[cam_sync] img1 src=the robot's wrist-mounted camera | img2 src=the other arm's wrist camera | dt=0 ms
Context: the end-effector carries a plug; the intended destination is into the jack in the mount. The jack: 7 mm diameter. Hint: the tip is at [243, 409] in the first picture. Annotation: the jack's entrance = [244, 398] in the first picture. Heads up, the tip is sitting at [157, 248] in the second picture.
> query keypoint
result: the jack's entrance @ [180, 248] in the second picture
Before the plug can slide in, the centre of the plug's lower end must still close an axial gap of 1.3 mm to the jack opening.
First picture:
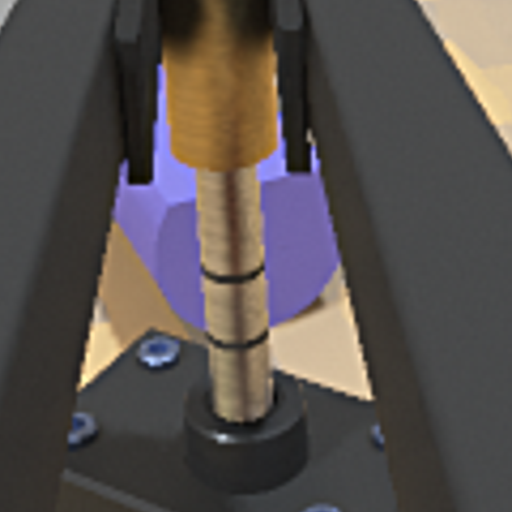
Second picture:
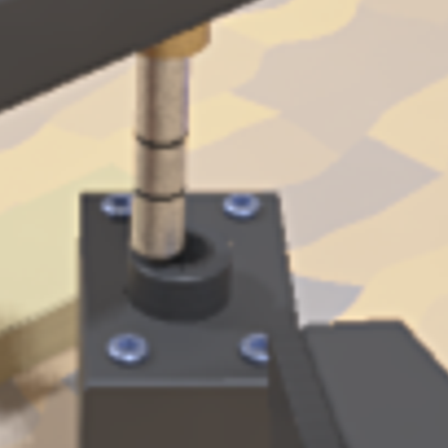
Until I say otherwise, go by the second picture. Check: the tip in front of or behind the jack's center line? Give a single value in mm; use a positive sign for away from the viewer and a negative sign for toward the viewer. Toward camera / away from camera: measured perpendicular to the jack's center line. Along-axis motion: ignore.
-2.1

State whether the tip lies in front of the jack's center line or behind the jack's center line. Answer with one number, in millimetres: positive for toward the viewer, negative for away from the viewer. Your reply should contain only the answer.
+2.1
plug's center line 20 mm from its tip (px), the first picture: [231, 235]
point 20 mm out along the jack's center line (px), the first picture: [232, 229]
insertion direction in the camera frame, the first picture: [0.06, 0.96, 0.28]
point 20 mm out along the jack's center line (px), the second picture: [185, 111]
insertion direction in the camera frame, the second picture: [0.00, 0.82, 0.57]
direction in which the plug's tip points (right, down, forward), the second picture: [0.00, 0.82, 0.57]
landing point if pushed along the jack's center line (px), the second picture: [157, 257]
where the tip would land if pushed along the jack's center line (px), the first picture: [244, 420]
